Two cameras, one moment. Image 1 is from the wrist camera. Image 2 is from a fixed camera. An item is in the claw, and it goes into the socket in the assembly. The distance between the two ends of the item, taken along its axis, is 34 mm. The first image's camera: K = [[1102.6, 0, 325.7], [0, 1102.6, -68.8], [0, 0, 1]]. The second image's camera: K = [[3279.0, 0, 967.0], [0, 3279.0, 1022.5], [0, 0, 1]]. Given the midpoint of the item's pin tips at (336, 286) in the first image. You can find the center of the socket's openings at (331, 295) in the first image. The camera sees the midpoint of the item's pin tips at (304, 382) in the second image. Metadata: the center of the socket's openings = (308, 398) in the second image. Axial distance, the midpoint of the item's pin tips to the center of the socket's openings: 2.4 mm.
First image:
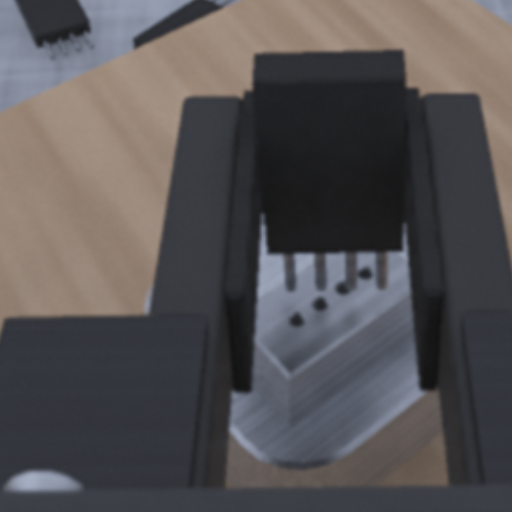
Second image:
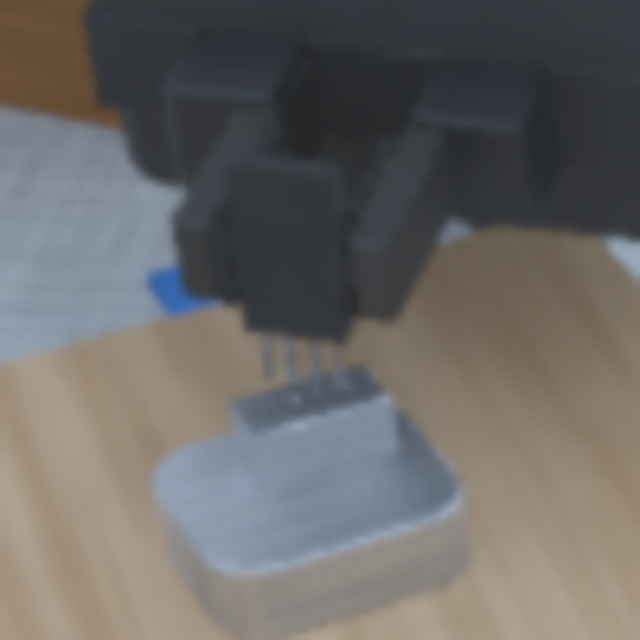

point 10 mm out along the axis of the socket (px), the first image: (333, 237)
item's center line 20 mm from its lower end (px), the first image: (332, 165)
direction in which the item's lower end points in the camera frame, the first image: [0.03, 0.82, 0.57]
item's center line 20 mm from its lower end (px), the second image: (292, 257)
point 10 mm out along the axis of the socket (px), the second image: (299, 338)
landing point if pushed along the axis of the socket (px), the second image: (306, 396)
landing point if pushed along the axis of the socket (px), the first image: (336, 299)
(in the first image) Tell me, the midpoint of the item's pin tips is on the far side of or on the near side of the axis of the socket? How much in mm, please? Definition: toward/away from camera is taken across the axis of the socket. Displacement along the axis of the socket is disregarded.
0.5 mm to the near side
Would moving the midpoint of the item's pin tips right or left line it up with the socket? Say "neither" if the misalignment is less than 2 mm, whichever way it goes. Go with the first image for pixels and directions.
neither
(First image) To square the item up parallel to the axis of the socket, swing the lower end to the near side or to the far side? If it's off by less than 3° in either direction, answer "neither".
neither
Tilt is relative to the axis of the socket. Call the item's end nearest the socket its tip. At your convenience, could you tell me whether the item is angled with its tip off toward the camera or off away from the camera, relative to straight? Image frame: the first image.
Away
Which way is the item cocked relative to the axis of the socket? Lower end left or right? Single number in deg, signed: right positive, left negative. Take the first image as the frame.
2
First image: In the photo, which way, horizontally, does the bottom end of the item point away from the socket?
Right
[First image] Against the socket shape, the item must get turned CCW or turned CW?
CCW
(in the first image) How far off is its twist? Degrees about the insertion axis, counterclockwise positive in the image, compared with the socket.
-40
